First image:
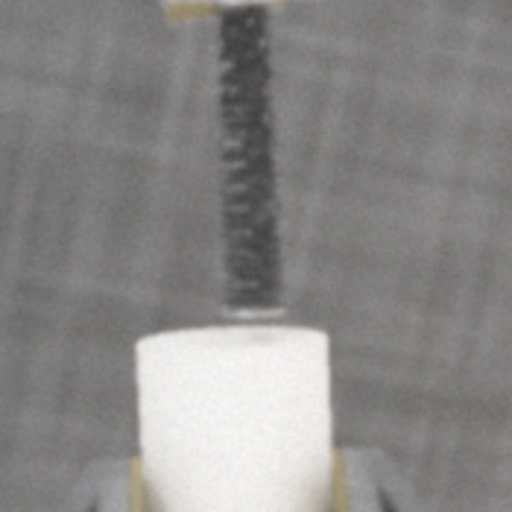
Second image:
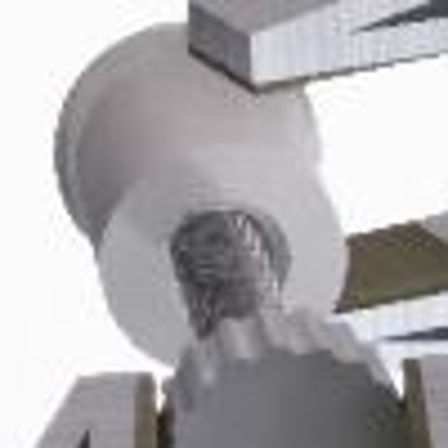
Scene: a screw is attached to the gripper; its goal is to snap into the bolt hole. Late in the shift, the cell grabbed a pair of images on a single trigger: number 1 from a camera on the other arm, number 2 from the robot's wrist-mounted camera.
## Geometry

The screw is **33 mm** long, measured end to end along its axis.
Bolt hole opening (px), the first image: (231, 340)
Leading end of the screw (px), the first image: (254, 312)
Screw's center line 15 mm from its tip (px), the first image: (248, 143)
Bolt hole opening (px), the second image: (223, 263)
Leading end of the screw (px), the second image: (214, 247)
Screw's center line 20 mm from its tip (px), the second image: (257, 368)
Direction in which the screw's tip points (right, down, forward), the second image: [-0.18, -0.32, 0.93]
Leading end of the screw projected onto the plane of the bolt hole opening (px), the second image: (210, 234)
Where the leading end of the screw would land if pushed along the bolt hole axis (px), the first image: (255, 338)

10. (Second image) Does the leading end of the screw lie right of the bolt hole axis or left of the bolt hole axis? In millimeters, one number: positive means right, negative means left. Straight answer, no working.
0
